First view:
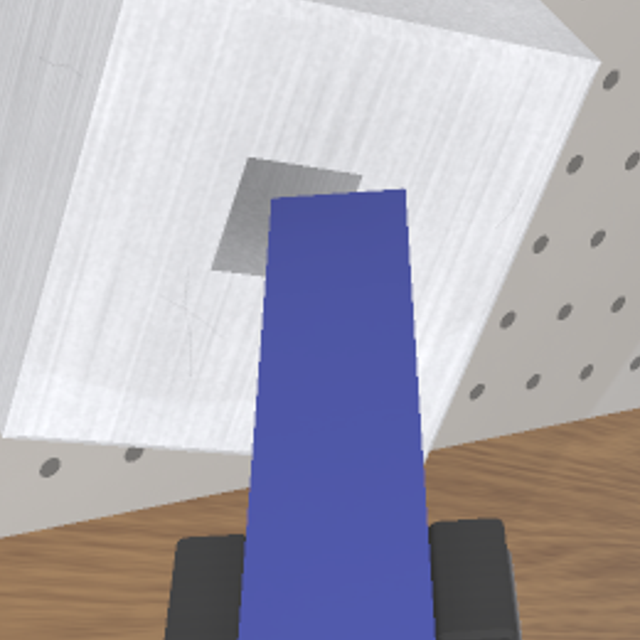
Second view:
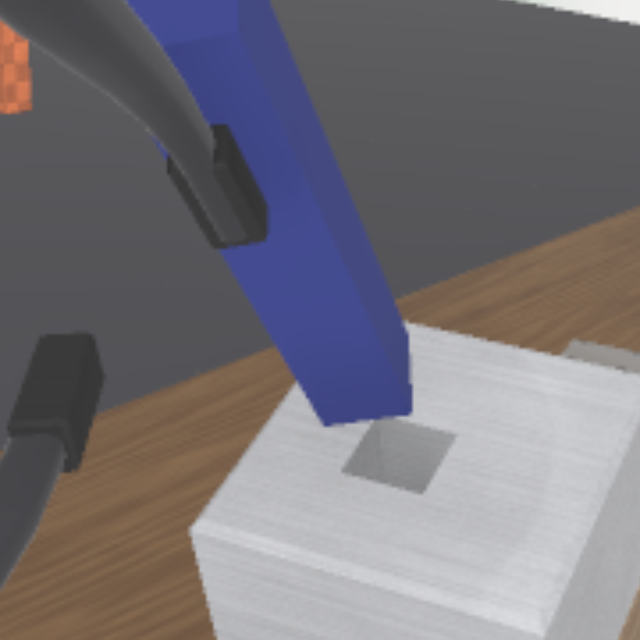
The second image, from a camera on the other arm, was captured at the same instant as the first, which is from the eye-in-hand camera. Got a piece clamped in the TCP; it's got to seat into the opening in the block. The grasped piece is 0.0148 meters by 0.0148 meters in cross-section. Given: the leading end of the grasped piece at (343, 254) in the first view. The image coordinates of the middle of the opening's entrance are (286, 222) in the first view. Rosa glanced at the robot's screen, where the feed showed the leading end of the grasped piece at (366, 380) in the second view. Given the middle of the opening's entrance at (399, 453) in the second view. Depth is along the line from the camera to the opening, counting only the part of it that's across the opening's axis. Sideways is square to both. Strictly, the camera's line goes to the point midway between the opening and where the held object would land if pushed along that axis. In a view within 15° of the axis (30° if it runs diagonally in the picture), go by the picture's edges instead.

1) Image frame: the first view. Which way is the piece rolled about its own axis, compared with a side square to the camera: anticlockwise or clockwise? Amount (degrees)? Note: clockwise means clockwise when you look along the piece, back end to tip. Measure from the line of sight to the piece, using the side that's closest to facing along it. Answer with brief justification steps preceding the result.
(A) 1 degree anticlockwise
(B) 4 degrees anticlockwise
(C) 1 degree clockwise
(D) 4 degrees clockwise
Across its tip, its midline runs from (278, 259) to (409, 249)
Square to the camera, that would run from (277, 254) to (409, 254)
So it's rolled about 4° anticlockwise
Final answer: B
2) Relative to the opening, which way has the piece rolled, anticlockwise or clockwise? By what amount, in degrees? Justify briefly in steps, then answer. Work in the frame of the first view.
Across its tip, its midline runs from (278, 259) to (409, 249)
Matched to the opening, that would run from (281, 234) to (405, 274)
So it's rolled about 24° anticlockwise
Final answer: Anticlockwise, 24 degrees
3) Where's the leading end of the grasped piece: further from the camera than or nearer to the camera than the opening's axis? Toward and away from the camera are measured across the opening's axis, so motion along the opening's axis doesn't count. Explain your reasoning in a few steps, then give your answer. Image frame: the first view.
The first view: tip at (343, 254), opening at (286, 222)
The second view: tip at (366, 380), opening at (399, 453)
Let g be the gap along the axis, d the offset away from the first view's camera, and s the offset to the right in the first view
s ≈ 3.5 mm
In the first view it looks 6.4 mm out along the axis: 0.6 g + 0.8 d - 0.01 s = 6.4
In the second view it looks -4.2 mm across the axis (right is positive): 0.94 d - 0.34 s = -4.2
Solving: g = 15.0 mm, d = -3.2 mm
Final answer: Nearer
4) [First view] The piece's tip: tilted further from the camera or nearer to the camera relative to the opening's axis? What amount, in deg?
Further, 16 degrees
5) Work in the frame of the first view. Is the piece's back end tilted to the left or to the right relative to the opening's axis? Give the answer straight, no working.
Left
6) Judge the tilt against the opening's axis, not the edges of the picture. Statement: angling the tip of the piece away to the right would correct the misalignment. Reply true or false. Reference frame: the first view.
false
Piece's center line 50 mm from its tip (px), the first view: (343, 502)
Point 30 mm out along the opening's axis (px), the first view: (377, 363)
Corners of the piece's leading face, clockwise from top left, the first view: (271, 198), (405, 188), (412, 308), (284, 317)
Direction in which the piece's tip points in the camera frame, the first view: [0.00, -0.59, 0.80]
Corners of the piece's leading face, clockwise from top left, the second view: (322, 347), (408, 335), (413, 414), (323, 426)
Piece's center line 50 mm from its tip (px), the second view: (280, 206)
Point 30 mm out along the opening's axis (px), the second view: (385, 315)
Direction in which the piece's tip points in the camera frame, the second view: [0.21, 0.47, 0.86]
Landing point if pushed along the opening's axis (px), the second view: (374, 446)
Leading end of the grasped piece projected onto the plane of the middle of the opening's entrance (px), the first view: (298, 187)
